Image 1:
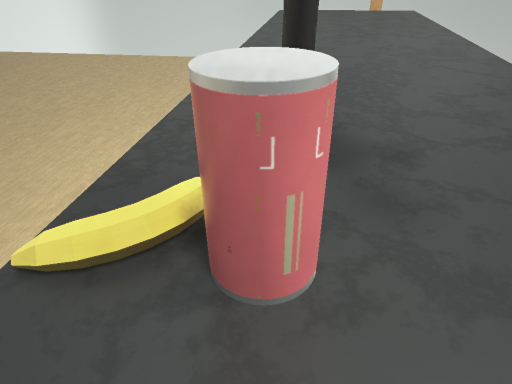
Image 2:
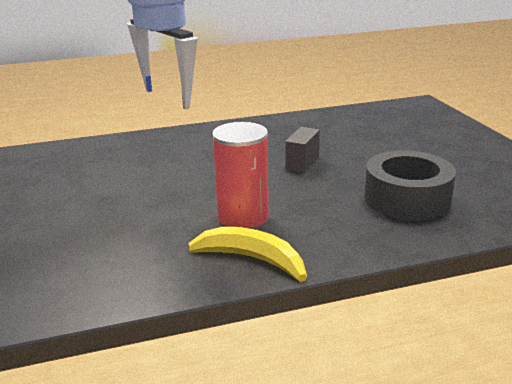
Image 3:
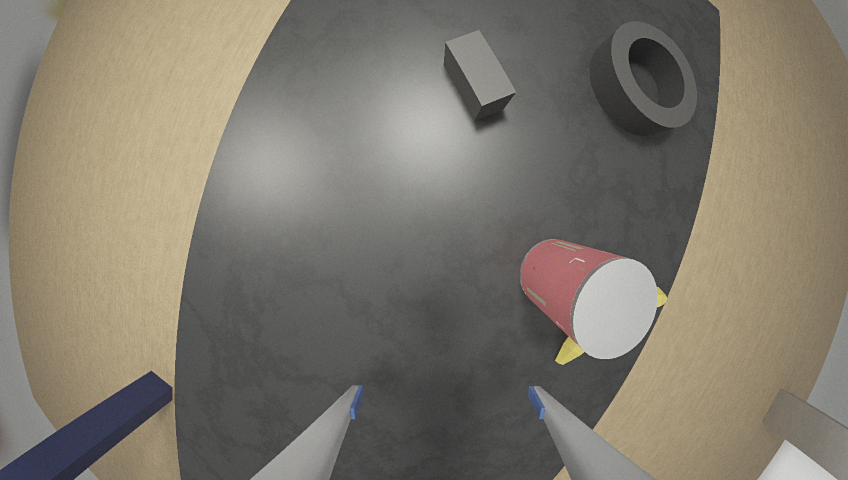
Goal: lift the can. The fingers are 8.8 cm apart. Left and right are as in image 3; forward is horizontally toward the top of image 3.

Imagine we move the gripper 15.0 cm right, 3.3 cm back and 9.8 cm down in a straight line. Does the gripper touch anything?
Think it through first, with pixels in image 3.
Path of the gripper's tip: [447, 393] to [601, 351]
Height above the table: 14.4 cm to 4.6 cm
Nothing is in the way.
Answer: No
